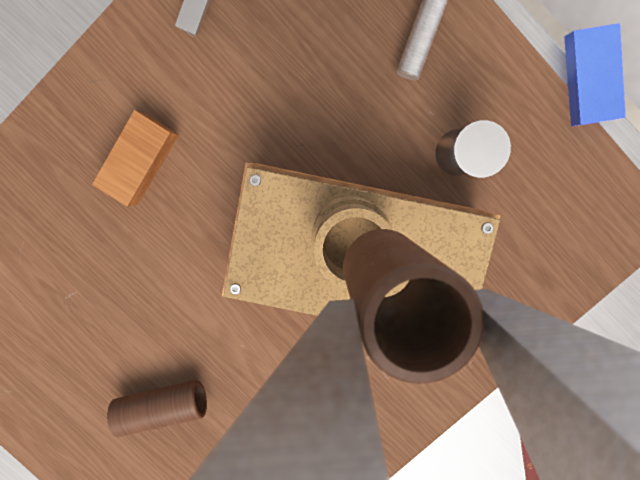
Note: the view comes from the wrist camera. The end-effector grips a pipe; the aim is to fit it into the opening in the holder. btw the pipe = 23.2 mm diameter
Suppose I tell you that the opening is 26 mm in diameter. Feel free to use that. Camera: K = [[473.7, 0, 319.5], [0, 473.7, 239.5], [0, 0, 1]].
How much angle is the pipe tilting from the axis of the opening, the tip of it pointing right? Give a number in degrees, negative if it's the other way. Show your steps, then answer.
Tip at (382, 267)
50 mm back along its center line: (418, 319)
If it were straight, that would be at (411, 320)
The difference has a component of 6.6 px right
At about 5.21 px/mm, that's 6.6 / 5.21 = 1.3 mm
Its tail end leans asin(1.3 / 50) = 1° that way, so its tip points left
So: -1
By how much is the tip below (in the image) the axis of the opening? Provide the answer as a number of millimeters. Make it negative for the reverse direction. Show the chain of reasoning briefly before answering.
Tip at (382, 267), opening at (355, 250)
Gap along the axis ≈ 45.2 mm
Pushed straight in, it lands at (368, 244)
Its miss has a component of 6.2 px up in the image
Scale that way ≈ 2.52 px/mm
Offset = 6.2 / 2.52 = 2.5 mm
So: -2.5
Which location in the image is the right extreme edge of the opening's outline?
(388, 250)
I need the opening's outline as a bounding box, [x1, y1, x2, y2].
[322, 217, 388, 282]
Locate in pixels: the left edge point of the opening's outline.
(322, 250)
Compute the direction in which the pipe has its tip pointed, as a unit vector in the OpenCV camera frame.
[-0.01, -0.14, 0.99]
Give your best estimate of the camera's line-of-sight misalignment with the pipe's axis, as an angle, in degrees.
14
